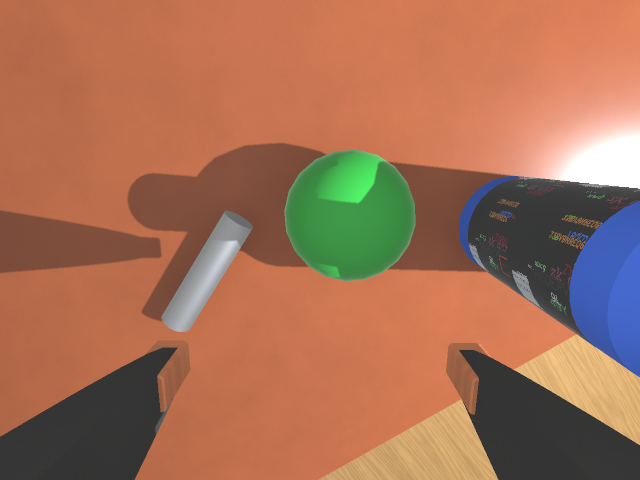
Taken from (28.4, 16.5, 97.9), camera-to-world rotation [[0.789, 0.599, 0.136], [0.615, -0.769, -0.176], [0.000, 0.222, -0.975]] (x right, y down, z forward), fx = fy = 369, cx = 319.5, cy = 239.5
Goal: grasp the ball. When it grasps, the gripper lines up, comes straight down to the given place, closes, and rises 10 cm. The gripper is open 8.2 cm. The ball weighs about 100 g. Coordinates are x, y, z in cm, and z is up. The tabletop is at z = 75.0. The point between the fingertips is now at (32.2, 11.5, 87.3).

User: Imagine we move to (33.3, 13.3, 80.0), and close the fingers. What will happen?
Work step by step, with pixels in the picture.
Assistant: Open fingertips: (276, 268) and (438, 269)
Their height above the table: 5.0 cm
Way in: clear.
The fingers overlap it by 1.2 cm from their tips.
They meet a corner or a slope.
That's too steep for friction to hold.
Answer: It slips out as the fingers close.

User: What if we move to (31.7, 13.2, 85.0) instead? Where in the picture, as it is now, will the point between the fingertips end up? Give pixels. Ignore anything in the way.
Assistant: (334, 285)

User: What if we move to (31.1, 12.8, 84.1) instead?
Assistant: (316, 276)
